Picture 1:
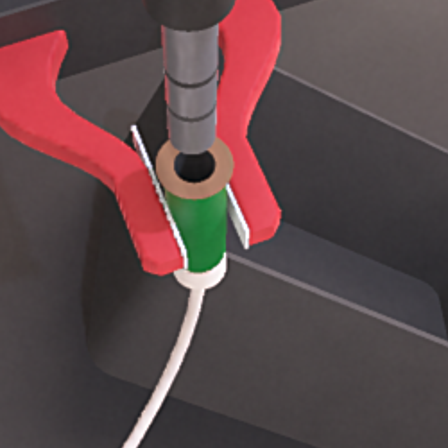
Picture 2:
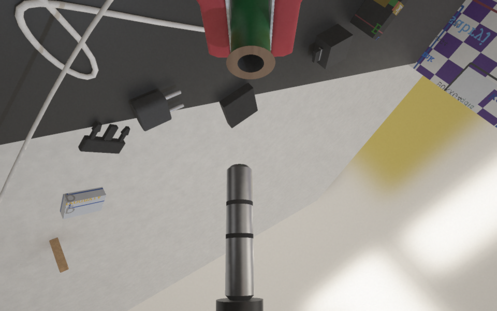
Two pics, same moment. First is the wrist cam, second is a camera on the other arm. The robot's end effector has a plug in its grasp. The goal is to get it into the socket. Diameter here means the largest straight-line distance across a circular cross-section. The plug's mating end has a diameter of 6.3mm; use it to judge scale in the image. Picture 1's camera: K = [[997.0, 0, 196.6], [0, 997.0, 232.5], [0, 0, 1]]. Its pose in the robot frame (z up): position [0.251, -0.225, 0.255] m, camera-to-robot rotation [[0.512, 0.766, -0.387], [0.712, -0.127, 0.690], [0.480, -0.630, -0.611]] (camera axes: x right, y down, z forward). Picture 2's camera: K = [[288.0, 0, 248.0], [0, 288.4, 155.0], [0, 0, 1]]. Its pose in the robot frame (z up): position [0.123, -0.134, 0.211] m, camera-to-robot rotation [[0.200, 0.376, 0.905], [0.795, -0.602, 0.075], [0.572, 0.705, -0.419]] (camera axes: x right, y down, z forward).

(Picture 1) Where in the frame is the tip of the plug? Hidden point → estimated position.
(192, 137)

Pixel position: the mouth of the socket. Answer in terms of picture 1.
(194, 164)

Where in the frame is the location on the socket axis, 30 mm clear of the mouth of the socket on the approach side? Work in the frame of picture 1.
(189, 51)

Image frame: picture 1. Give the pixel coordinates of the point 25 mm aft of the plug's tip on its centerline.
(189, 21)

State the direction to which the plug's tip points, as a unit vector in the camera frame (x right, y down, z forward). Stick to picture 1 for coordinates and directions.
[0.01, 0.42, 0.91]

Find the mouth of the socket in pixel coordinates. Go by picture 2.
(250, 63)

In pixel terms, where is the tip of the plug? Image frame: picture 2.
(239, 166)

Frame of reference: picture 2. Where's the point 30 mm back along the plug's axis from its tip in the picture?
(239, 299)

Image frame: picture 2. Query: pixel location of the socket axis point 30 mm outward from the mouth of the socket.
(252, 175)

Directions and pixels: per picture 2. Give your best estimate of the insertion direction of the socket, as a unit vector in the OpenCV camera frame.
[-0.01, -0.92, 0.39]

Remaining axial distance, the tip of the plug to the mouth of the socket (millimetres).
24.4 mm

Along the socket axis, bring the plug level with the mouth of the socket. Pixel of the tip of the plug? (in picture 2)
(239, 86)

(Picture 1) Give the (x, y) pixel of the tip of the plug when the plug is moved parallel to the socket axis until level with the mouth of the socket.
(196, 220)

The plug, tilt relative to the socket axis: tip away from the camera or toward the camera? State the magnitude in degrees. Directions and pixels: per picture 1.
Away, 1.1°

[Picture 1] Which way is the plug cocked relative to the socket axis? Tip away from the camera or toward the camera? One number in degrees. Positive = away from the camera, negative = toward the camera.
1.1

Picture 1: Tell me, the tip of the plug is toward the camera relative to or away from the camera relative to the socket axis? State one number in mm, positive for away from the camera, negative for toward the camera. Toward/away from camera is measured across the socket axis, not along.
-9.9

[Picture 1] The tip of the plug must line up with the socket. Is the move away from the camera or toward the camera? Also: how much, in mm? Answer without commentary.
Away, 9.9 mm

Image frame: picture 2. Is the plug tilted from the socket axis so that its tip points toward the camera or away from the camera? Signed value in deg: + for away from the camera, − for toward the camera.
-1.2
